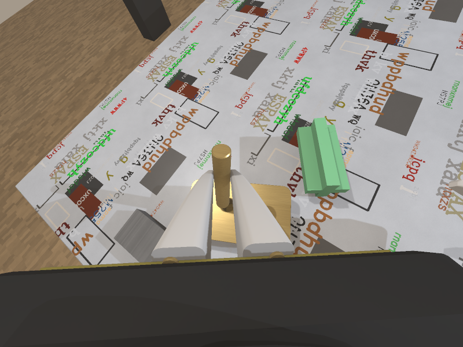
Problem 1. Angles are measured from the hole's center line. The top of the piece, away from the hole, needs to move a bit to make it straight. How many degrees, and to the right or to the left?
10.2° to the left
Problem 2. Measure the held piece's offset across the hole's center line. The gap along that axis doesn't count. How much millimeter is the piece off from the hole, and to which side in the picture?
5 mm to the left
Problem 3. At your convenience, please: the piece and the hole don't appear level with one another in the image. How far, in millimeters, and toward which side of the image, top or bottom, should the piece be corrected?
Toward the bottom, 2 mm
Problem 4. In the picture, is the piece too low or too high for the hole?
It's too high in the picture.
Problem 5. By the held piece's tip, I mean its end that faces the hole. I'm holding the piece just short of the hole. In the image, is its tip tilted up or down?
Down
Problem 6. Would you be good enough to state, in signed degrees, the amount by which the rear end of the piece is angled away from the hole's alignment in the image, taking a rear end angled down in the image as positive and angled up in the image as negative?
-13.2°
